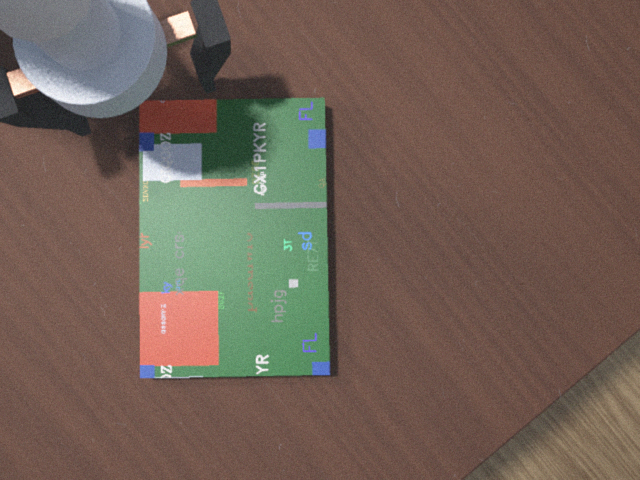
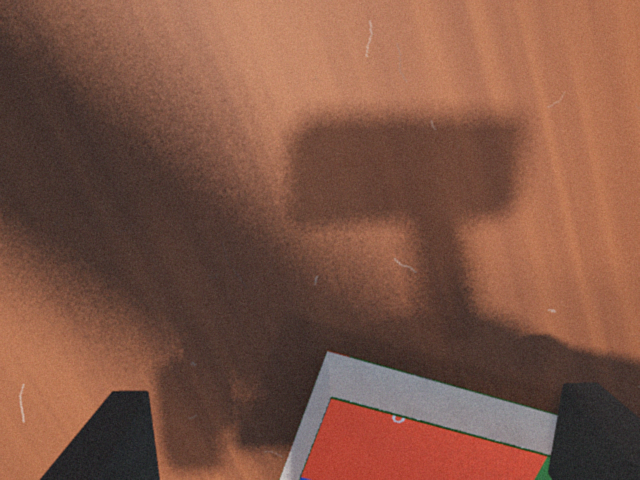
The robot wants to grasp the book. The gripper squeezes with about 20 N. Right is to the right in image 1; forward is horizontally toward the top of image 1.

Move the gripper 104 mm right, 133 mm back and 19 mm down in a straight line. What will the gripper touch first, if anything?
The book
